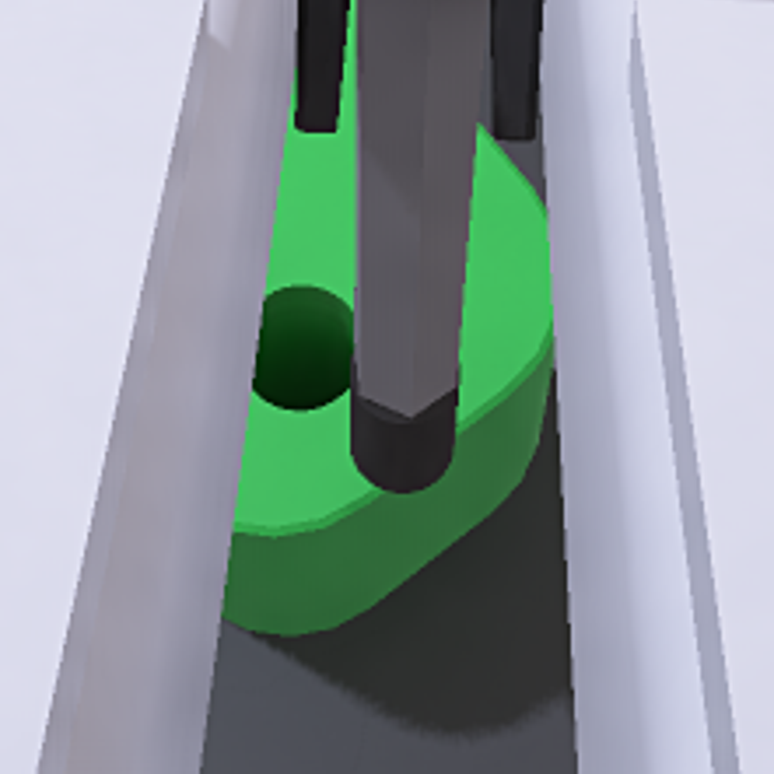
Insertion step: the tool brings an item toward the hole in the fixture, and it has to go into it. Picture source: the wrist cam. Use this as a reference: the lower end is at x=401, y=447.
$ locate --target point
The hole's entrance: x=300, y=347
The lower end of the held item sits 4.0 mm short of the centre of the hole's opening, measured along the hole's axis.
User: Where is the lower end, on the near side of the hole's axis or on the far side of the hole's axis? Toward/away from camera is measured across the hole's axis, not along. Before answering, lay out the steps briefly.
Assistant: Lower end at x=401, y=447, hole at x=300, y=347
Gap along the axis ≈ 4.0 mm
Pushed straight in, it lands at x=401, y=463
Its miss has a component of 121.3 px to the near side
Scale that way ≈ 14.12 px/mm
Offset = 121.3 / 14.12 = 8.6 mm
=> Near side

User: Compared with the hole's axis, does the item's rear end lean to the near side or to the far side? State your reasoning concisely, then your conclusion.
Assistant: Lower end at x=401, y=447
50 mm back along its center line: x=416, y=81
If it were straight, that would be at x=406, y=185
The difference has a component of 105.6 px to the far side
At about 18.09 px/mm, that's 105.6 / 18.09 = 5.8 mm
Its rear end leans asin(5.8 / 50) = 7° that way, so its lower end points to the near side
=> Far side

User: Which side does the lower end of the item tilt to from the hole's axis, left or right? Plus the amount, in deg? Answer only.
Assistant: Left, 1°
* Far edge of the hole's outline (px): x=298, y=285
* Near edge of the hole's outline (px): x=302, y=411
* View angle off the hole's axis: 17°
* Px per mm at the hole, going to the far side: 13.8
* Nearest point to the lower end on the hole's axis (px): x=298, y=330
